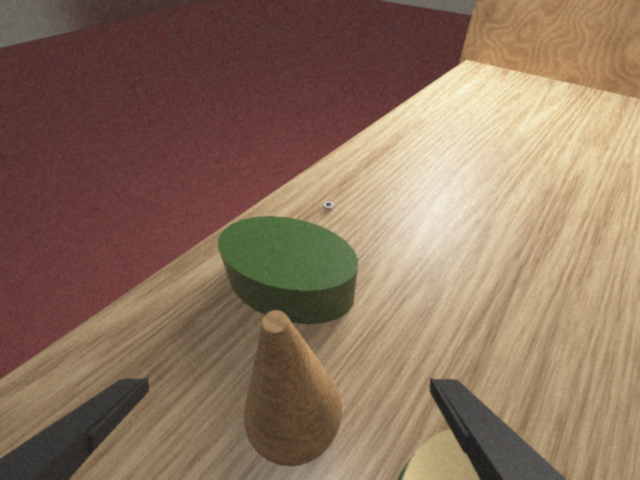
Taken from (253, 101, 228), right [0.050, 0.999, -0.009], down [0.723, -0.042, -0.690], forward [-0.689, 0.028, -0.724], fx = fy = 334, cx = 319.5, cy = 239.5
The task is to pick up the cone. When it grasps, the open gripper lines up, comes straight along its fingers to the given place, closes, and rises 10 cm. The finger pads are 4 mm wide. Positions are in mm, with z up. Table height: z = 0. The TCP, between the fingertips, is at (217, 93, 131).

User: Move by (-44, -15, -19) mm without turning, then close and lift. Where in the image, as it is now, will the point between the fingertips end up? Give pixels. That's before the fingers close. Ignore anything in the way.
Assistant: (257, 295)

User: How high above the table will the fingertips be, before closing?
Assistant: 112 mm

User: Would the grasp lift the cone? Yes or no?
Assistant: No
